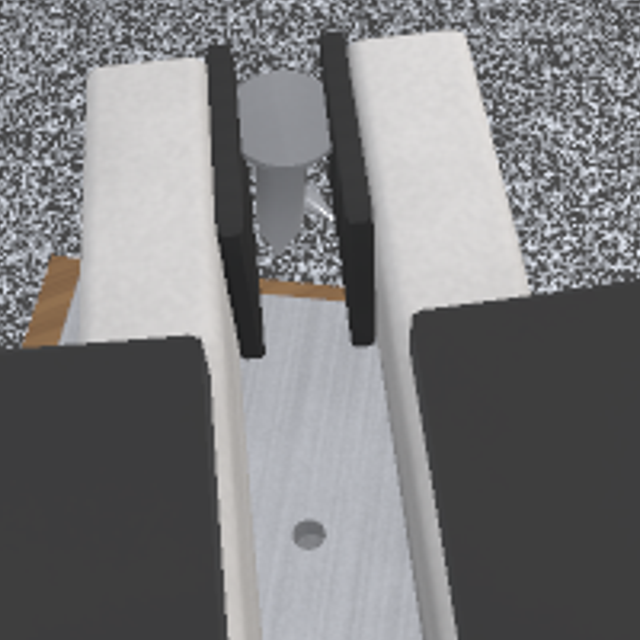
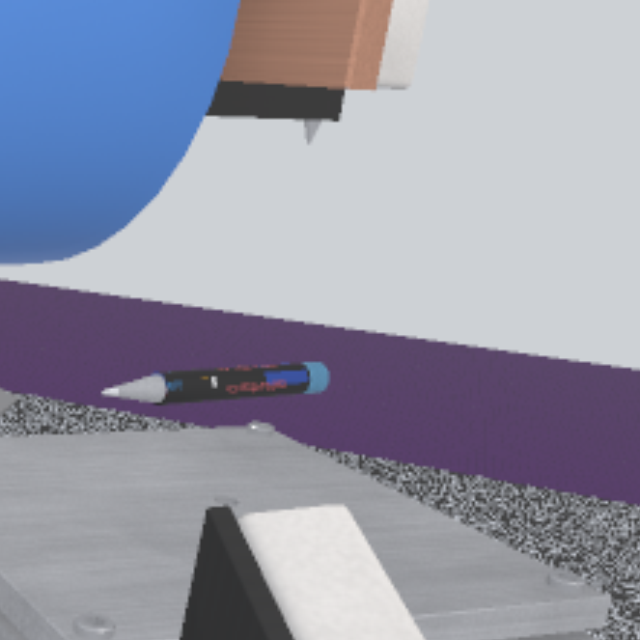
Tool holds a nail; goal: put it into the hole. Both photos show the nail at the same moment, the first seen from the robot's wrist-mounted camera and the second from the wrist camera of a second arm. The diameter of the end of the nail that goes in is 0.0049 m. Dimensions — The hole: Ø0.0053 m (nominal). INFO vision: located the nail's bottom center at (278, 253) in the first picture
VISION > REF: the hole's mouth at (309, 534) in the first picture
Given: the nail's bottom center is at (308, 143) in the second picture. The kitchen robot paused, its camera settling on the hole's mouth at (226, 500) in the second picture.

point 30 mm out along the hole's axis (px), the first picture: (296, 457)
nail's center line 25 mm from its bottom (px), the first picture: (283, 127)
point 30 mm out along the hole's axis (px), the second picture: (250, 364)
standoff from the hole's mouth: 74.1 mm
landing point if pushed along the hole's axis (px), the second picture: (244, 500)
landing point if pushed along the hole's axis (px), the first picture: (313, 510)
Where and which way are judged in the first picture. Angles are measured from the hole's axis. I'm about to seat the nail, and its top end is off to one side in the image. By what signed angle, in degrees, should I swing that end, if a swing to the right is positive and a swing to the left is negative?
-4°
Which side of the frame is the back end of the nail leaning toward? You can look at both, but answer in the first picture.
Right
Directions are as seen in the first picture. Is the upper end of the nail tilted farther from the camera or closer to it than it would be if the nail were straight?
closer
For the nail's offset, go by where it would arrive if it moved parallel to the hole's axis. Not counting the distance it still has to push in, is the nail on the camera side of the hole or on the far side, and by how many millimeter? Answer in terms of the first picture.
On the far side, 4.2 mm.
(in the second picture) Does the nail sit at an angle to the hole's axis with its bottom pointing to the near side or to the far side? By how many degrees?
Unclear from this view: somewhere between 1 degree to the far side and 33 degrees to the far side. A closer look or another angle would help.
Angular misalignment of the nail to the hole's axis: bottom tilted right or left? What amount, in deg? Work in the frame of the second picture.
Unclear from this view: probably between 5 degrees left and 26 degrees right. A closer look or another angle would help.
